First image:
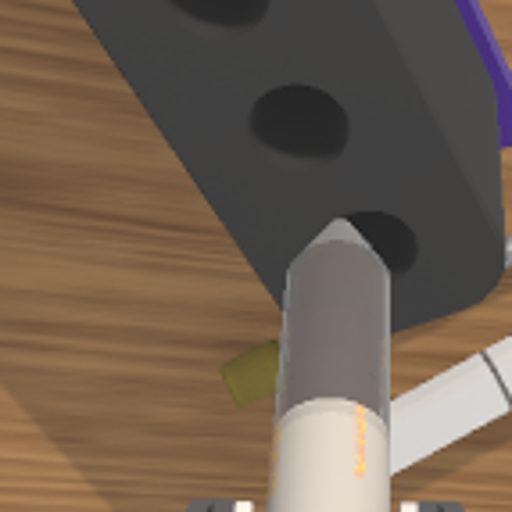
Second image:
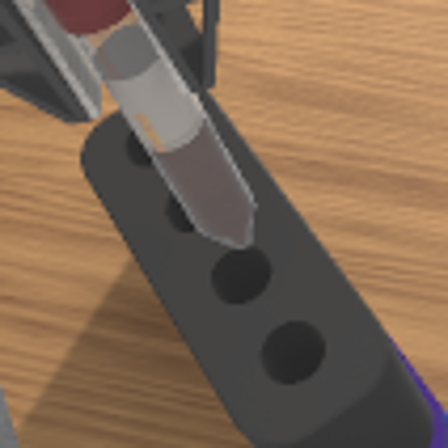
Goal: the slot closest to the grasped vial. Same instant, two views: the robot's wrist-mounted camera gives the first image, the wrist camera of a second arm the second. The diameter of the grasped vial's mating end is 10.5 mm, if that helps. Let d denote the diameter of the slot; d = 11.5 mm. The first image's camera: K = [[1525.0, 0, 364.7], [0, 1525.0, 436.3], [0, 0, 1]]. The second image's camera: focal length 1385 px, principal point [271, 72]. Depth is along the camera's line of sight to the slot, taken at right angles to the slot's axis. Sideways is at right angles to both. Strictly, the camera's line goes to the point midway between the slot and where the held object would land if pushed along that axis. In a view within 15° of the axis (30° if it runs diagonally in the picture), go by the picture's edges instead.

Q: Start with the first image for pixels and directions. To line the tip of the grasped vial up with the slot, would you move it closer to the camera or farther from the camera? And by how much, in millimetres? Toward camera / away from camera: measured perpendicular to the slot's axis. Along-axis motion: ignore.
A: Closer, 2.3 mm
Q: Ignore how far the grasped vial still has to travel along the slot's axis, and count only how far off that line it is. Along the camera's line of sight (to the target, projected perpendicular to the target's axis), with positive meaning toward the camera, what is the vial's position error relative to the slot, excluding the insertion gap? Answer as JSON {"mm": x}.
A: {"mm": -2.3}
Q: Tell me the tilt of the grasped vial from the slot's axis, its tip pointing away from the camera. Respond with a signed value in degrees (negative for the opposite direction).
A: 4
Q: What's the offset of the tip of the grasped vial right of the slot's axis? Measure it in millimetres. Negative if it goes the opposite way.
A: 5.3
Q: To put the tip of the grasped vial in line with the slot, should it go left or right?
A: Left
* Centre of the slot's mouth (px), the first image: [298, 128]
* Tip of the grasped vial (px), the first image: [340, 229]
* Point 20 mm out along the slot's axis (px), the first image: [288, 243]
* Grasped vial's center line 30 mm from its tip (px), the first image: [332, 418]
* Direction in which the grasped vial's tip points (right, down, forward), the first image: [0.01, -0.68, 0.74]
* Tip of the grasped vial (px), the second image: [243, 242]
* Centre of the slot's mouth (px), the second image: [241, 275]
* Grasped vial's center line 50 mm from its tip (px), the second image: [128, 51]
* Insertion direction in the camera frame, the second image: [0.31, 0.57, 0.76]
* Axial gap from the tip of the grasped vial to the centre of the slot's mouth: 14.2 mm
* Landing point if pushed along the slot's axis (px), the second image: [269, 282]
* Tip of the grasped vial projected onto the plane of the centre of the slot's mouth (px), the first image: [344, 149]
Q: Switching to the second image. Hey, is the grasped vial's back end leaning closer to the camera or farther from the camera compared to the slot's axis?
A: Farther
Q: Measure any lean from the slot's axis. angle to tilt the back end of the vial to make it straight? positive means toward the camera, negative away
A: +3°
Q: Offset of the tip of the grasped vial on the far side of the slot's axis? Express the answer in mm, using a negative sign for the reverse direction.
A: -4.7
